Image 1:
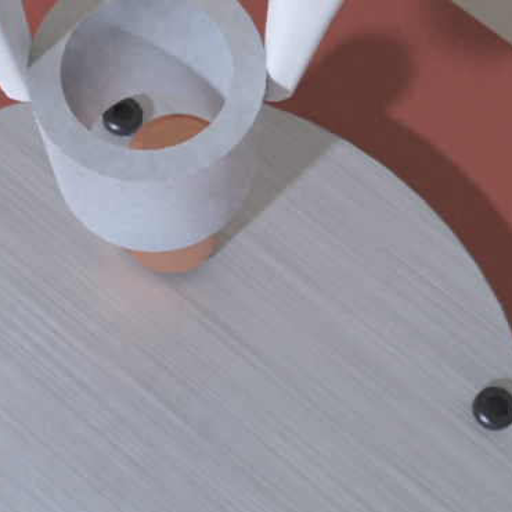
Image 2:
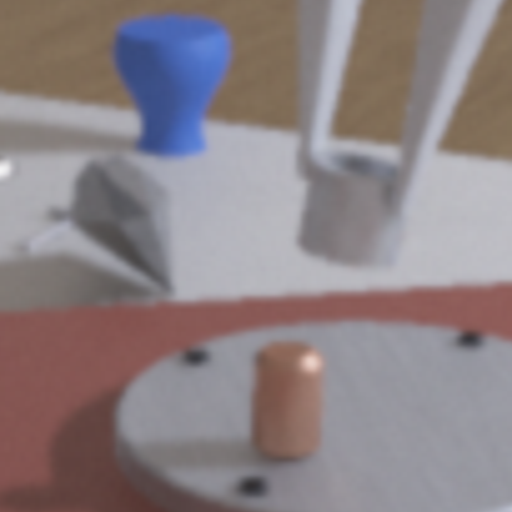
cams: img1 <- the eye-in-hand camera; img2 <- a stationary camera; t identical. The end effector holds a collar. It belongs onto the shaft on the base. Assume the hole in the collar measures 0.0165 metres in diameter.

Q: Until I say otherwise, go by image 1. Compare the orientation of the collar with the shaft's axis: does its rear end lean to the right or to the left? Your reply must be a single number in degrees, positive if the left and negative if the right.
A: 6

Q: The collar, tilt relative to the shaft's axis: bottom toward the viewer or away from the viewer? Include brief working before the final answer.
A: Bottom at (155, 157)
20 mm back along its center line: (146, 70)
If it were straight, that would be at (171, 47)
The difference has a component of 25.2 px toward the viewer
At about 8.6 px/mm, that's 25.2 / 8.6 = 2.9 mm
Its rear end leans asin(2.9 / 20) = 8° that way, so its bottom points away from the viewer
Answer: Away

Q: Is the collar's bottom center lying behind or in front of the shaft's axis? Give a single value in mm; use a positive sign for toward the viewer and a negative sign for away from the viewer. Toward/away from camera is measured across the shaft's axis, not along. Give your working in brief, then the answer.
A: Image 1: bottom at (155, 157), shaft at (183, 153)
Image 2: bottom at (347, 251), shaft at (288, 350)
Let g be the gap along the axis, d the offset away from image 1's camera, and s the offset to the right in image 1
s ≈ -3.4 mm
In image 1 it looks -1.1 mm out along the axis: 0.54 g + 0.84 d + 0.02 s = -1.1
In image 2 it looks 21.9 mm out along the axis: 0.93 g - 0.25 d + 0.27 s = 21.9
Solving: g = 20.6 mm, d = -14.5 mm
Answer: 14.5
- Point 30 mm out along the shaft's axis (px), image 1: (211, 10)
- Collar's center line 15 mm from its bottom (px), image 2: (360, 187)
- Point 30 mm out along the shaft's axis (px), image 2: (289, 222)
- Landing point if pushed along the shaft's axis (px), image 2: (345, 339)
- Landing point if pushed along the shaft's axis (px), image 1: (143, 240)

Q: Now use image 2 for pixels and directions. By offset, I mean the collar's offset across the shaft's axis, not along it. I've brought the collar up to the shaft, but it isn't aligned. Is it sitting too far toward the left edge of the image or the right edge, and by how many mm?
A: The right edge, 12.7 mm

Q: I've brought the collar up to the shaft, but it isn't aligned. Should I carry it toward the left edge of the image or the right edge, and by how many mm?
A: The left edge, 12.7 mm
